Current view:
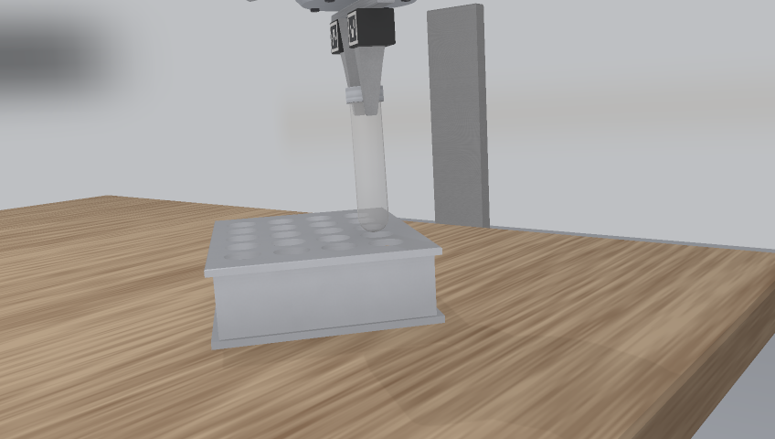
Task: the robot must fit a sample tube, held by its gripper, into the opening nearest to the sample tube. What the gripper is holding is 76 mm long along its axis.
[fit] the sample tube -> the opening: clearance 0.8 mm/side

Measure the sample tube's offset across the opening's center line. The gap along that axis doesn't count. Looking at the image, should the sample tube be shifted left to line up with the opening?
No
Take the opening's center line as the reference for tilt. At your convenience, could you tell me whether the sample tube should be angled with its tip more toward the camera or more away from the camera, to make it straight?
Away
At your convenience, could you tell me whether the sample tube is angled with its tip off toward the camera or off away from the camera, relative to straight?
Toward
